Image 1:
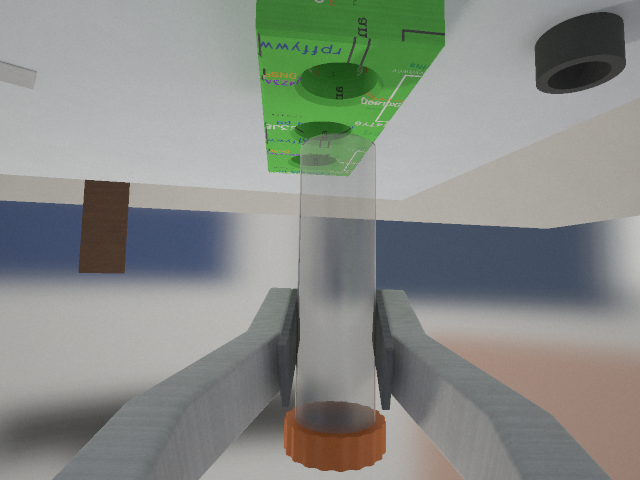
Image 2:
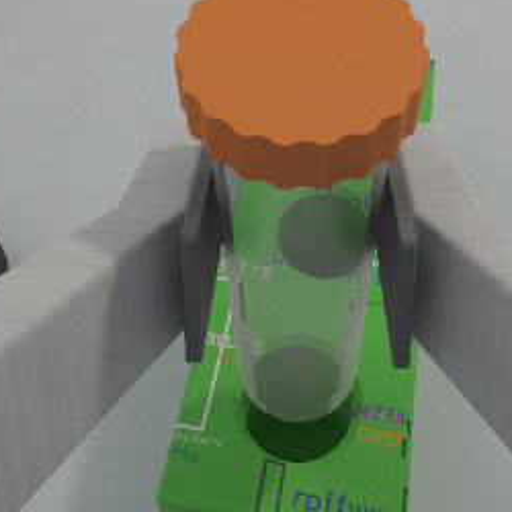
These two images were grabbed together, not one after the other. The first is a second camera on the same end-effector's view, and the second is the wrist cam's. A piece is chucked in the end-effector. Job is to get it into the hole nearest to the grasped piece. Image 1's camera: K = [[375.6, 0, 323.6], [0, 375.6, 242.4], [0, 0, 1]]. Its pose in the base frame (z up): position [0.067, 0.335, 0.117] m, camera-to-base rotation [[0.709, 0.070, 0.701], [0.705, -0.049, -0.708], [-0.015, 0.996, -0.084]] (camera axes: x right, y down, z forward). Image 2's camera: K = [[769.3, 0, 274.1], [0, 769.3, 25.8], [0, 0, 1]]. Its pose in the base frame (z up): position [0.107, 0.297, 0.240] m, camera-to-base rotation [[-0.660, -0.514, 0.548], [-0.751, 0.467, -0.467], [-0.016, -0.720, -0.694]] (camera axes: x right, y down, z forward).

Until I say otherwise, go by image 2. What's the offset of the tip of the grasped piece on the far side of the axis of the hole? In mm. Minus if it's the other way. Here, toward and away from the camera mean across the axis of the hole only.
+0.1
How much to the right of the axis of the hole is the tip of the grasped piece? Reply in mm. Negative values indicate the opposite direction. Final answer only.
-0.1
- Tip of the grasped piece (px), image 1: (338, 145)
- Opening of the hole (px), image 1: (338, 87)
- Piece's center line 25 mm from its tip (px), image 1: (337, 218)
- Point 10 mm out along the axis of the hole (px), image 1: (338, 115)
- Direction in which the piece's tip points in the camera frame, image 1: [0.02, -1.00, 0.09]
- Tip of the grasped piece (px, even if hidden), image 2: (297, 359)
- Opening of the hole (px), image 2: (297, 397)
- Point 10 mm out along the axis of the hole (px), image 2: (297, 380)
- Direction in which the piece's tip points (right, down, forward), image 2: [0.02, 0.71, 0.70]
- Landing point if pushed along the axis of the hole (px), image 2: (296, 397)
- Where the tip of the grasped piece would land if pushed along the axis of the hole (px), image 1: (339, 87)
